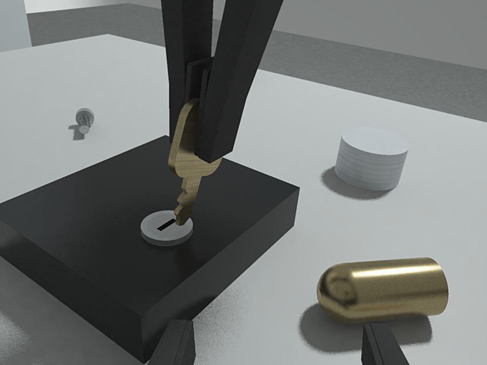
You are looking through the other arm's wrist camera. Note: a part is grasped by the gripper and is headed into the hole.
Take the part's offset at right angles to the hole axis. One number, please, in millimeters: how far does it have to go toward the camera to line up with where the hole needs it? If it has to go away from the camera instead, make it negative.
-4.0 mm
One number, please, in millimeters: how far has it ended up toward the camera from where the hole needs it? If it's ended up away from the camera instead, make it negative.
+4.0 mm
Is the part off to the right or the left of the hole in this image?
The right
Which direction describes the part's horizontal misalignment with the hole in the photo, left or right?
Right
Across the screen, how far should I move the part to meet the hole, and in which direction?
4.4 mm to the left
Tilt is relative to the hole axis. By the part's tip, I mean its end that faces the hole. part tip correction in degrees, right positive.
14
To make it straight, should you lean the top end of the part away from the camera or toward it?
toward
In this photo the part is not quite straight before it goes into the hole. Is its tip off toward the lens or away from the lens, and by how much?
Toward the lens, 13°
